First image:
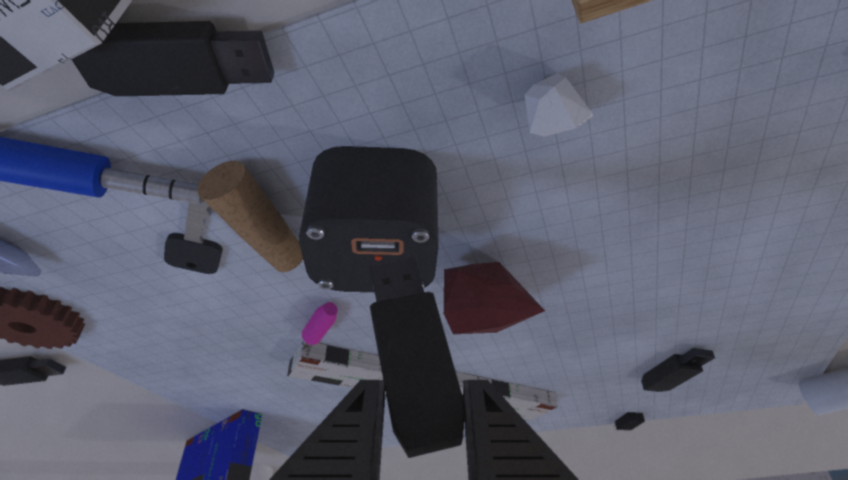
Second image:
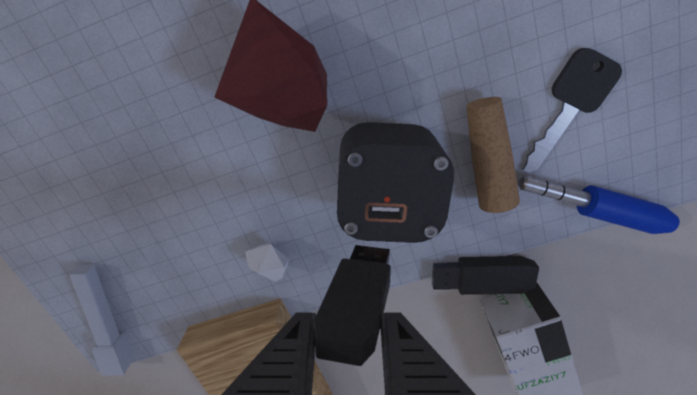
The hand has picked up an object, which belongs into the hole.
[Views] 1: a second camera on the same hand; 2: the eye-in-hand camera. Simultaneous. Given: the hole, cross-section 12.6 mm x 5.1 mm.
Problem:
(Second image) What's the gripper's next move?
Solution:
Tilt the object's rear end 13° right and 3° away from the camera, pivoting on its tip. Turn it 3° clockwise, as seen from its rear end. Shift the object 7 mm right and 8 mm toward the camera. Then slide it straight in.
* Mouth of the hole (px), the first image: [377, 246]
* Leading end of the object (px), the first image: [392, 265]
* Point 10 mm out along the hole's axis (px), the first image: [375, 275]
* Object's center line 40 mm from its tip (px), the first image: [428, 416]
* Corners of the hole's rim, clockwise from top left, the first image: [355, 240], [399, 241], [399, 252], [356, 251]
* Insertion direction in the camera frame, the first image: [0.00, -0.79, 0.61]
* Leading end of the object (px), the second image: [372, 252]
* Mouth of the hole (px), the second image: [385, 212]
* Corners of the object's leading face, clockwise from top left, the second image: [355, 244], [390, 248], [389, 259], [355, 255]
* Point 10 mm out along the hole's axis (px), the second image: [388, 226]
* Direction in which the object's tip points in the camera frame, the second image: [0.23, -0.40, 0.89]
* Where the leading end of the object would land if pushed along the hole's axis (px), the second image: [370, 233]
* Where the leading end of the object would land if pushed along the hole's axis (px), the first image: [394, 228]

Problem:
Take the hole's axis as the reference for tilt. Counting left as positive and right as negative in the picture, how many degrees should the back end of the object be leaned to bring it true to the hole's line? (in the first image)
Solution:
13°
